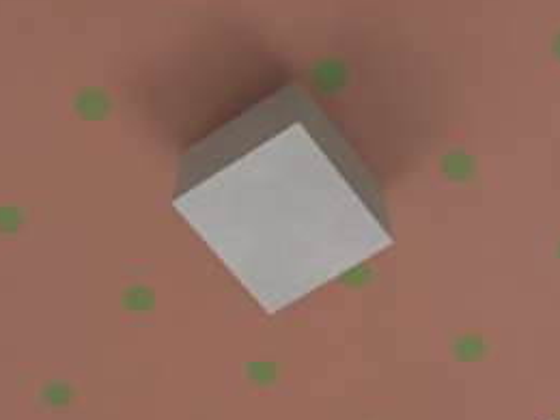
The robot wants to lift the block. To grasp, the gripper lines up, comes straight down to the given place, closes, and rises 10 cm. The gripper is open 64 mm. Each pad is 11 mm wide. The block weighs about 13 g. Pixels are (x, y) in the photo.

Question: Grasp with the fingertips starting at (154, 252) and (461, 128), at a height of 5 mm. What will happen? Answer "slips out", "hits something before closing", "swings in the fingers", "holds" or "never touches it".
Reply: holds
